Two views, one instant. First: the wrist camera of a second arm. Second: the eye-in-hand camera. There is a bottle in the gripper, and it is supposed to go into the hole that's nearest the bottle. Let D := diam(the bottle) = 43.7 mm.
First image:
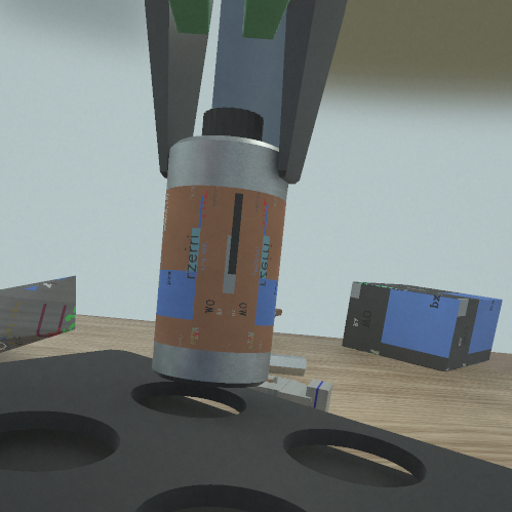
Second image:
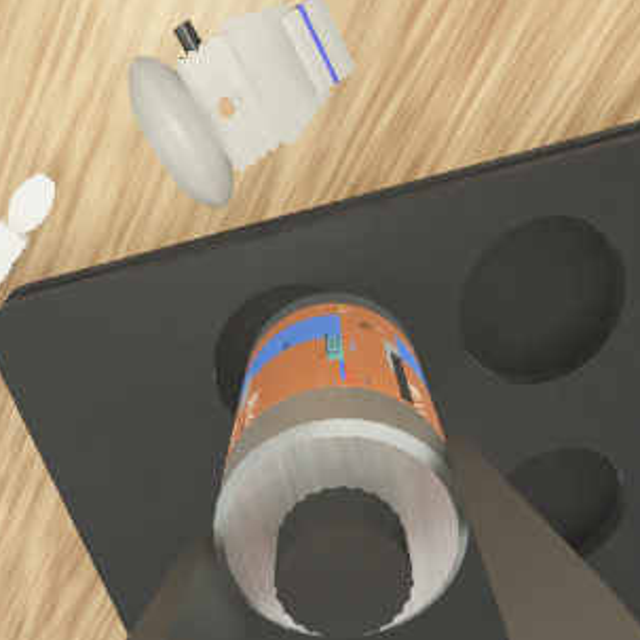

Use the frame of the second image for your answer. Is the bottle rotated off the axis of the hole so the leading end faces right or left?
right
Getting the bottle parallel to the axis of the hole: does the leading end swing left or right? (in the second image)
left
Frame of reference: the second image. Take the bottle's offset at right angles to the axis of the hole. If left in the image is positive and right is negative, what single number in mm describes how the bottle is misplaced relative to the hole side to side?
-8.6 mm
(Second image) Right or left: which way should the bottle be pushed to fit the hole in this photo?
It should be pushed to the left.
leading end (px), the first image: (209, 377)
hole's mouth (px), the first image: (189, 398)
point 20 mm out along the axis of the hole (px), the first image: (195, 348)
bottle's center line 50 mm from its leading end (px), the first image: (222, 243)
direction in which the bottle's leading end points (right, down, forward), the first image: [-0.09, 0.99, 0.09]
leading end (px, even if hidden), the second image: (332, 375)
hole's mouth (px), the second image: (297, 368)
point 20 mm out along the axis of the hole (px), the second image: (302, 397)
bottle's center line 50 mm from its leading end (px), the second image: (336, 459)
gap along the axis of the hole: 10.6 mm
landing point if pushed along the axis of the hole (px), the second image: (327, 360)
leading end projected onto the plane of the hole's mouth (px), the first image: (206, 404)
